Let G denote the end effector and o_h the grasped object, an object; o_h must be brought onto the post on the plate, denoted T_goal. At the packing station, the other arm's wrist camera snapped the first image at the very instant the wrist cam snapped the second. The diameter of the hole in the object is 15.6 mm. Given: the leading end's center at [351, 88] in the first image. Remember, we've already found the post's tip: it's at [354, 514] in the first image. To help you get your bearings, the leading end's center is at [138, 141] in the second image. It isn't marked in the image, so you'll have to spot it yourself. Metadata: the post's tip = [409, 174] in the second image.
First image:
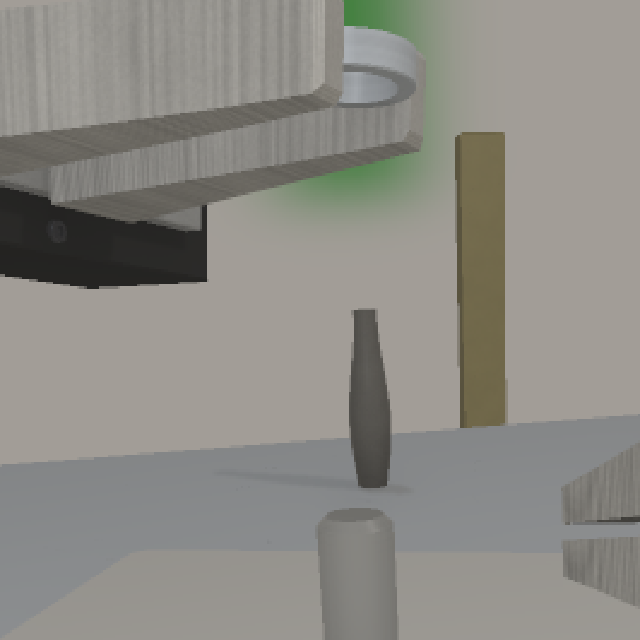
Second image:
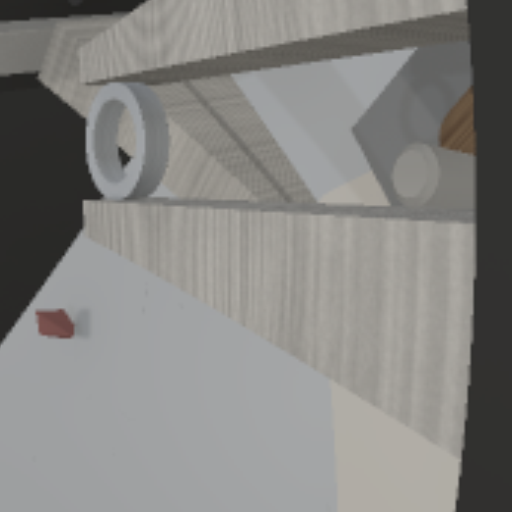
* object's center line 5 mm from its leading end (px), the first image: [352, 55]
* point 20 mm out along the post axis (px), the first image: [348, 408]
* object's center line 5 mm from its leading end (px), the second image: [115, 141]
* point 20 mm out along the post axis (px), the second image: [349, 162]
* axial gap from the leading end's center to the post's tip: 72.5 mm
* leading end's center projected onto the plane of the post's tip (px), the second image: [400, 185]
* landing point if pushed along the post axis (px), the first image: [373, 512]
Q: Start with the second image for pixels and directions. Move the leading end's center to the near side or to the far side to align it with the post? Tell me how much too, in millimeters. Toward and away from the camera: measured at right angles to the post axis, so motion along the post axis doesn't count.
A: 2.3 mm to the near side
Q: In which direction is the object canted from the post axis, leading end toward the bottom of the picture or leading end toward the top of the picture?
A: up
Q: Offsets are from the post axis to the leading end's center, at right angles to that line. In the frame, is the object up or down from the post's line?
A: It's down from the line in the frame.
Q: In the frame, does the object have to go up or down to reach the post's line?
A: It has to go up in the frame.
